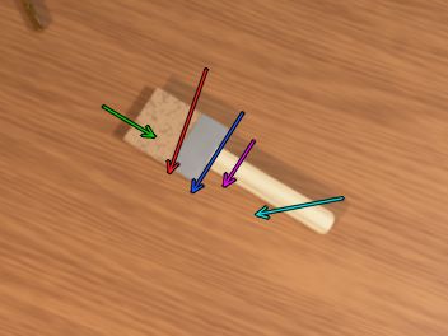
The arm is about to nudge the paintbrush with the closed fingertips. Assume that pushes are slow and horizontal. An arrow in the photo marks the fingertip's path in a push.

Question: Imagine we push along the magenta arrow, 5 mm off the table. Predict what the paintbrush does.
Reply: It slides, and turns clockwise by about 25° (seen from above).
